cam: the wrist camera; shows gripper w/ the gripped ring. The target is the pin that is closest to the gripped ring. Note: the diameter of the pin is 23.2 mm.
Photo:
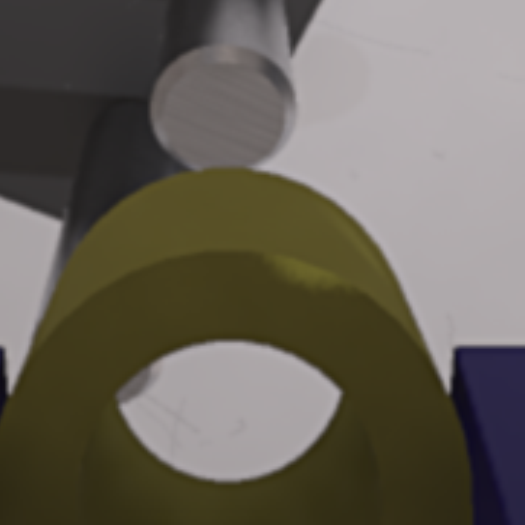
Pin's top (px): [224, 118]
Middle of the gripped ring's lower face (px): [228, 357]
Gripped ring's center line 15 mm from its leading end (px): [229, 451]
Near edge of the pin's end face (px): [224, 62]
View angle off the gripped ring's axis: 28 degrees
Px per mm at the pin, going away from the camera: 5.7
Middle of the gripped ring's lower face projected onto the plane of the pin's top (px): [228, 111]
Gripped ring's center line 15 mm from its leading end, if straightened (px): [228, 501]
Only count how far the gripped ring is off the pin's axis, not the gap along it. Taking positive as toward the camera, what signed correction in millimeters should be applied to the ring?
-1.1 mm
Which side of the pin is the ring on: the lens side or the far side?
the lens side
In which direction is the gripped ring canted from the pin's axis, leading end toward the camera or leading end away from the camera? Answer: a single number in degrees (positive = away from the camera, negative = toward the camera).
18
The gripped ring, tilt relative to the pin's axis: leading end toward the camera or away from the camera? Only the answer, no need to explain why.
Away
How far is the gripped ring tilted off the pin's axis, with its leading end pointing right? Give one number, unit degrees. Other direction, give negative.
0
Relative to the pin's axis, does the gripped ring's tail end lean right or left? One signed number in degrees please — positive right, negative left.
0
